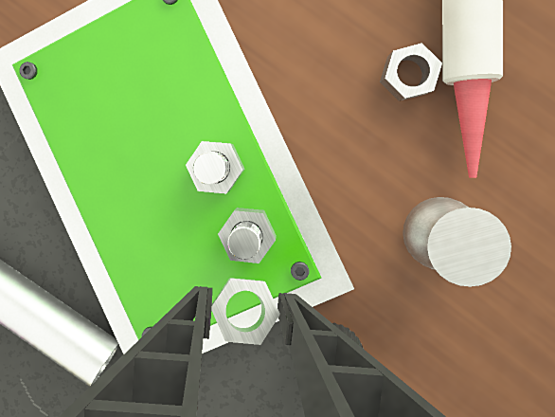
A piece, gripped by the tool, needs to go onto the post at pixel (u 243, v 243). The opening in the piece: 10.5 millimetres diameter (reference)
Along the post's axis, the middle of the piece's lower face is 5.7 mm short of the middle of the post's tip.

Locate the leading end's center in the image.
(243, 308)

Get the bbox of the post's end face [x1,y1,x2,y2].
[227, 227, 260, 259]

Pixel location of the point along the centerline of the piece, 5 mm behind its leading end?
(244, 310)

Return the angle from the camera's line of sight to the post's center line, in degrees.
12.2 deg

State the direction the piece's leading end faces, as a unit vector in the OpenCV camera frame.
[-0.04, 0.22, 0.97]

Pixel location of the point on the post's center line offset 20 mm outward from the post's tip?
(237, 259)

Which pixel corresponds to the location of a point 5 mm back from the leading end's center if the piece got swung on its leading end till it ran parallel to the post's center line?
(241, 314)

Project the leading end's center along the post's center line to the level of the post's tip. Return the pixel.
(244, 301)

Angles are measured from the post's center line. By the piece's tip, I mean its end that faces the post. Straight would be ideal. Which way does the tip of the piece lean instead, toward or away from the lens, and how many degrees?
Away from the lens, 16.7°

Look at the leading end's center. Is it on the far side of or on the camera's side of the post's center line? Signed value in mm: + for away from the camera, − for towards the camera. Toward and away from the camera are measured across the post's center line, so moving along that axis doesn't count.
16.5

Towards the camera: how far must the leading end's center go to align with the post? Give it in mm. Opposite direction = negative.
16.5
